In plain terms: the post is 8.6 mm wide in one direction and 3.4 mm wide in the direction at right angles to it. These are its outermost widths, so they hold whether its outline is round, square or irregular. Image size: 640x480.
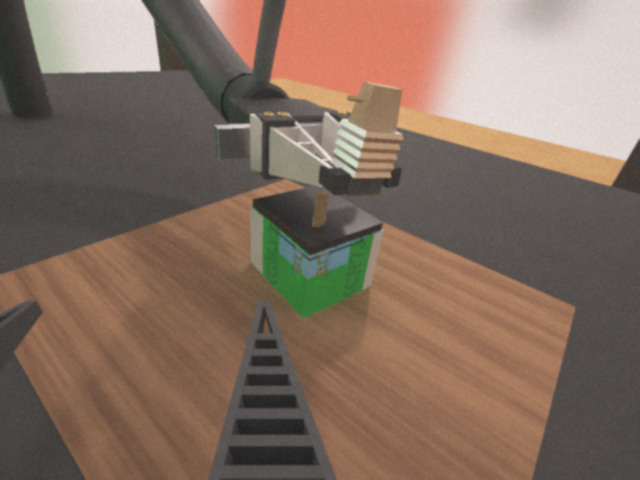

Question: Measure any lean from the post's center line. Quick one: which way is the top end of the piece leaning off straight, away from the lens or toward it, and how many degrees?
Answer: Away from the lens, 3°
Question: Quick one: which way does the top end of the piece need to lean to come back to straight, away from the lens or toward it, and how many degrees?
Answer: Toward the lens, 3°
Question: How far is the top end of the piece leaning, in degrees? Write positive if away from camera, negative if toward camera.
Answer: +3°
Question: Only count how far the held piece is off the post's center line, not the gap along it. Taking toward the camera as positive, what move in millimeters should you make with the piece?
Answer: -18 mm
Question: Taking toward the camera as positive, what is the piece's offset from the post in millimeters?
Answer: 18 mm
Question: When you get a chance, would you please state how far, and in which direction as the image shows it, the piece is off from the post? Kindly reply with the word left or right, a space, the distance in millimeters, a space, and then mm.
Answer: right 17 mm
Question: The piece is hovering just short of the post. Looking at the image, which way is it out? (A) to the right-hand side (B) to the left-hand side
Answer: A
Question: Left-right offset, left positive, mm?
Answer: -17 mm
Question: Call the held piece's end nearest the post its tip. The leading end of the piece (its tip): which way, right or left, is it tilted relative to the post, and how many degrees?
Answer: Left, 6°
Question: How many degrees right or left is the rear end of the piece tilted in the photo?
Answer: 6° right.
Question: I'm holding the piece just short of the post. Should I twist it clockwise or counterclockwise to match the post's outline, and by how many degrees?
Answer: Counterclockwise, 9 degrees.
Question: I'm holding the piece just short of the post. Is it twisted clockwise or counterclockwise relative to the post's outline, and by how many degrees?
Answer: Clockwise, 9 degrees.
